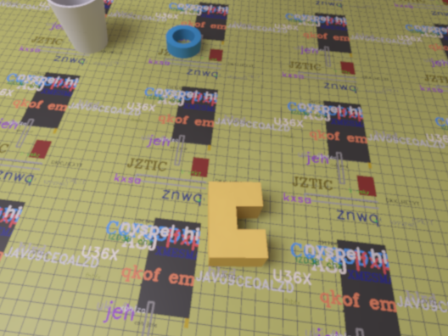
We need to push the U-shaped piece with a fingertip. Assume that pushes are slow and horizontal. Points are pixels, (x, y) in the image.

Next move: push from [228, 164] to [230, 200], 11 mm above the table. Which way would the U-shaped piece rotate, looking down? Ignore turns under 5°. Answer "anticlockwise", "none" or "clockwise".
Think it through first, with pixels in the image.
In the image, it goes mostly down.
The center of mass is at [232, 223].
The push's line passes through the center of mass.
Pushing down, through the center of mass, slides it with almost no turn.
Answer: none
